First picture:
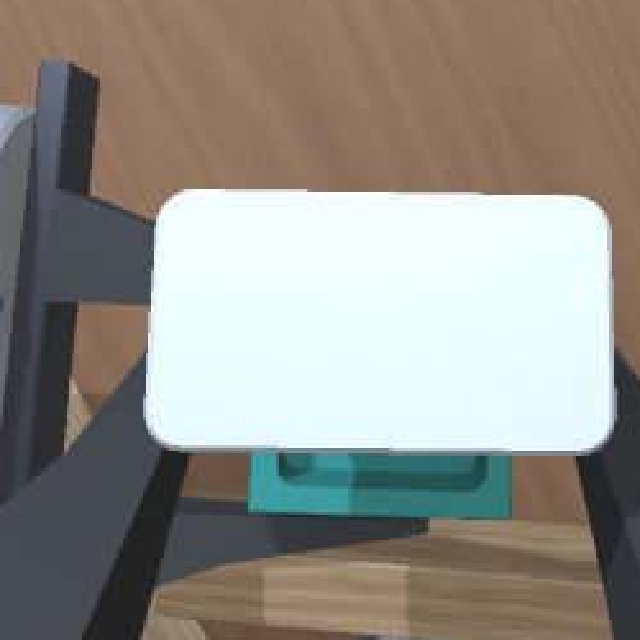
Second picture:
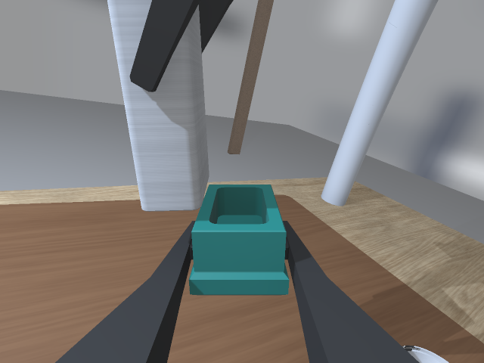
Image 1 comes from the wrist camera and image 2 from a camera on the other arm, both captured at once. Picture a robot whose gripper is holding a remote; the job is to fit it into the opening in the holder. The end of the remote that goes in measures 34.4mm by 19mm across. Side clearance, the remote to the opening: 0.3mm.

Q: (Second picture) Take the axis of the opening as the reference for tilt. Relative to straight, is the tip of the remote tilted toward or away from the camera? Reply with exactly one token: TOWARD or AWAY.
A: AWAY

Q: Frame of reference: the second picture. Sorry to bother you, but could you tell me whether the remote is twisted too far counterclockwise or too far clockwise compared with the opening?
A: Counterclockwise

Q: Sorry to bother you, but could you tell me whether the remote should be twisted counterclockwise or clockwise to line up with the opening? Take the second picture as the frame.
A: Clockwise

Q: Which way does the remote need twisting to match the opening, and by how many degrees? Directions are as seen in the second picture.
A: Clockwise, 2°

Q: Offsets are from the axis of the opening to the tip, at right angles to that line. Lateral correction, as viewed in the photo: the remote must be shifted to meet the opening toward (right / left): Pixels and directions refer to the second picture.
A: Right

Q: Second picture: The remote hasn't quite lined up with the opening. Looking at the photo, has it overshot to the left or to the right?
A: It has overshot to the left.

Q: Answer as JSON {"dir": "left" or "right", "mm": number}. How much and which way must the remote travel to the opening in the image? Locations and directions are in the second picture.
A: {"dir": "right", "mm": 22}
